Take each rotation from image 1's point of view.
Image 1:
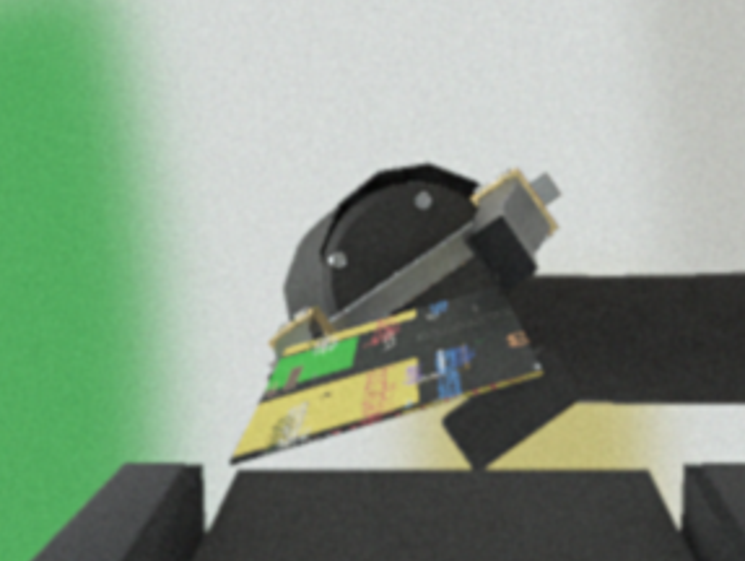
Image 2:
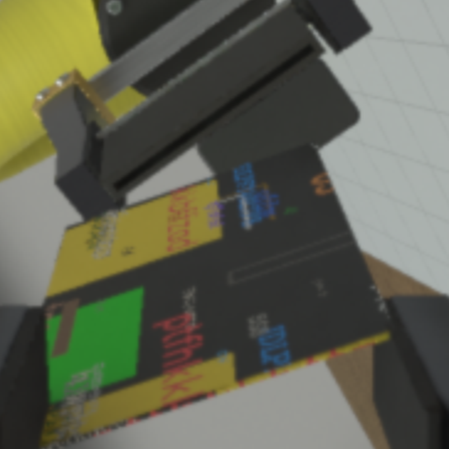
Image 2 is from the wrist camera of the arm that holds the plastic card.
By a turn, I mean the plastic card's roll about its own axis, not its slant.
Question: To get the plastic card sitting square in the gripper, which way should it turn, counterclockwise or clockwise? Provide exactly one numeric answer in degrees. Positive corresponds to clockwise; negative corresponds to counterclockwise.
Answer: -18
